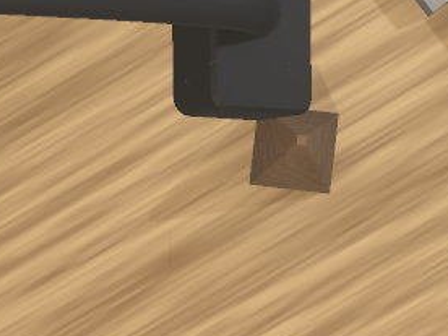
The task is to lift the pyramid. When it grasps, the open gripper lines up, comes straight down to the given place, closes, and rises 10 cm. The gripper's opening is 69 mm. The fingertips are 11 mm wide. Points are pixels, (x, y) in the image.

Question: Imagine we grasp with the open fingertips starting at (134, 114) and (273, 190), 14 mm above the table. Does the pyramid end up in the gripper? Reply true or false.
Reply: false
